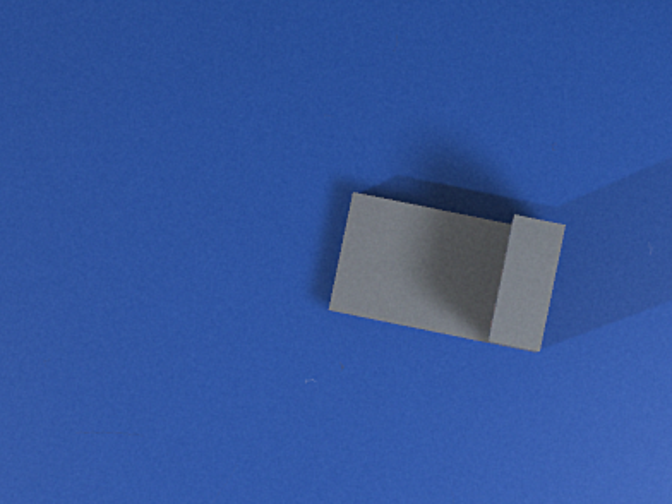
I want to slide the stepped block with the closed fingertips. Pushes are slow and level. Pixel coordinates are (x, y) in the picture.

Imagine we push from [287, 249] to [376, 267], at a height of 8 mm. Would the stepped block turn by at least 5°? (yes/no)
no
